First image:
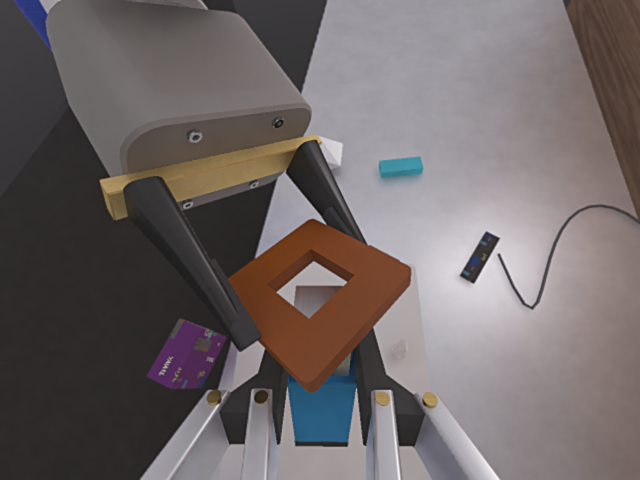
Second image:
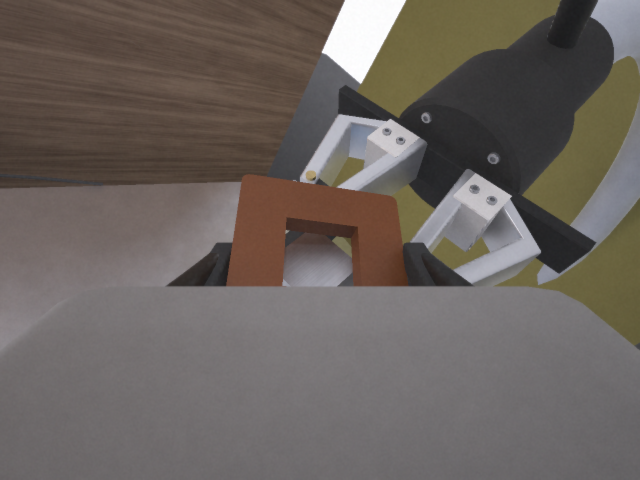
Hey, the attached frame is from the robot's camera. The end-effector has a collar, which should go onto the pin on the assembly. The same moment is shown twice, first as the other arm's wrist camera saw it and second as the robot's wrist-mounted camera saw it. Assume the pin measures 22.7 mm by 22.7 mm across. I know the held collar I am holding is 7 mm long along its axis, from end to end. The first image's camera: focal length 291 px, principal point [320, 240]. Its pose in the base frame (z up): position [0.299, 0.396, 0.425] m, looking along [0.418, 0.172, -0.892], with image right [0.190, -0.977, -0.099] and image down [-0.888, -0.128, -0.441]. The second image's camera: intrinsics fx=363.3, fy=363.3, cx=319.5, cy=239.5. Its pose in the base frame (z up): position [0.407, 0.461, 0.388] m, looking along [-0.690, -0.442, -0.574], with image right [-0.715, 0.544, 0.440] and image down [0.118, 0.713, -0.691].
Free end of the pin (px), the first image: [322, 306]
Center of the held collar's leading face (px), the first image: [313, 292]
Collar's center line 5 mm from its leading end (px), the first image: [311, 283]
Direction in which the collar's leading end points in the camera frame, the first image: [0.15, 0.74, 0.66]
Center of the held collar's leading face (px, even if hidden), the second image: [317, 265]
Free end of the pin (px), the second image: [313, 263]
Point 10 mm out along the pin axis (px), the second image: [315, 247]
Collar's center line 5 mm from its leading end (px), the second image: [321, 257]
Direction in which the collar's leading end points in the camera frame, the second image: [-0.23, 0.51, 0.83]
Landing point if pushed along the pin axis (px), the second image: [316, 274]
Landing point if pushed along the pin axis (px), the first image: [313, 302]
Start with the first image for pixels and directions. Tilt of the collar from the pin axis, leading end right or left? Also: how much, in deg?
Right, 9°
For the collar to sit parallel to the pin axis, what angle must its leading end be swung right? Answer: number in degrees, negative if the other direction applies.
-9
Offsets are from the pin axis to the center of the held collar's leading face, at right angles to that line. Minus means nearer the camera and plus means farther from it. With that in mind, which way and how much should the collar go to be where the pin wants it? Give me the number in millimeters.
-2.1 mm
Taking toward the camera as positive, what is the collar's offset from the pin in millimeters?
-2.1 mm
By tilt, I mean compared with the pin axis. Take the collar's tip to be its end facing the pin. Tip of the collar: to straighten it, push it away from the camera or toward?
Toward
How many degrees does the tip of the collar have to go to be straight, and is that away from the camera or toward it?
5°, toward the camera
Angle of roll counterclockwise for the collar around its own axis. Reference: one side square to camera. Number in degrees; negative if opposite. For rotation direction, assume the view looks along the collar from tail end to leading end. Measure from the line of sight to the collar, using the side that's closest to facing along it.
32
